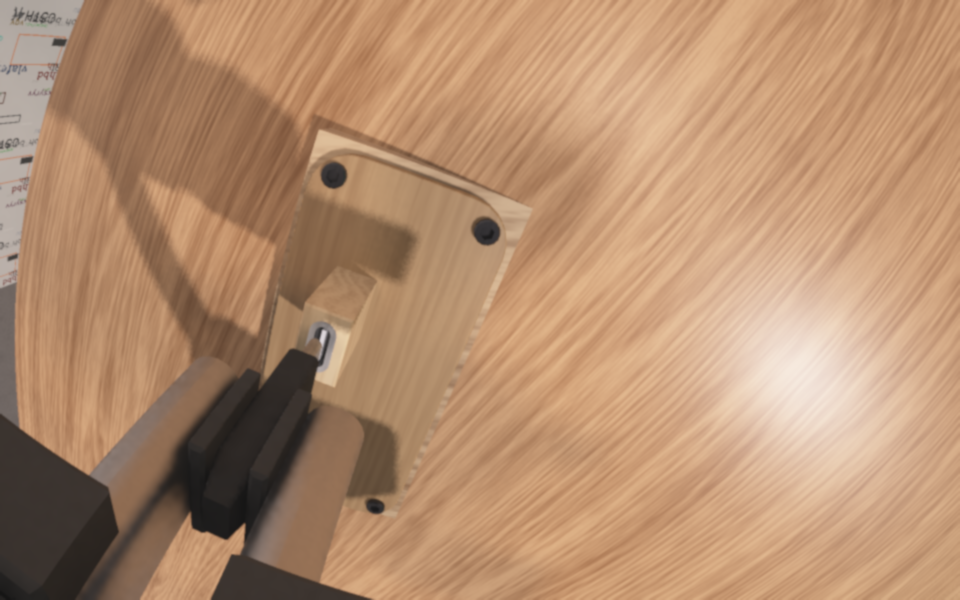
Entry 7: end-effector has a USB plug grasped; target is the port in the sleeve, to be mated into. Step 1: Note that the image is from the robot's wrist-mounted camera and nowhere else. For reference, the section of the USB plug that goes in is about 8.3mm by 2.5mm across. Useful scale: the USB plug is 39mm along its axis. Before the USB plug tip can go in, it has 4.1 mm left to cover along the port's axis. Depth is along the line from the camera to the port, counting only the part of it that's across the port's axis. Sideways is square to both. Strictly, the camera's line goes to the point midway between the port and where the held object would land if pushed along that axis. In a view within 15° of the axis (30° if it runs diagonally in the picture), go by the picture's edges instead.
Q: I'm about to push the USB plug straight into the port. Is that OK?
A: Yes. It's lined up and straight, so guide it straight in.
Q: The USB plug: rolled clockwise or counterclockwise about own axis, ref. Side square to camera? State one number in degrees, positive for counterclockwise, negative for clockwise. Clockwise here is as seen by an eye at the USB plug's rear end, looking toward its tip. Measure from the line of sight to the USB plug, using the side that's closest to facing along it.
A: 16
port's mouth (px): (319, 347)
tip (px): (312, 357)
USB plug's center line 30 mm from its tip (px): (243, 469)
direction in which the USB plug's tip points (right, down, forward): [0.00, -0.37, 0.93]
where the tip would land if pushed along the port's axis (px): (319, 346)
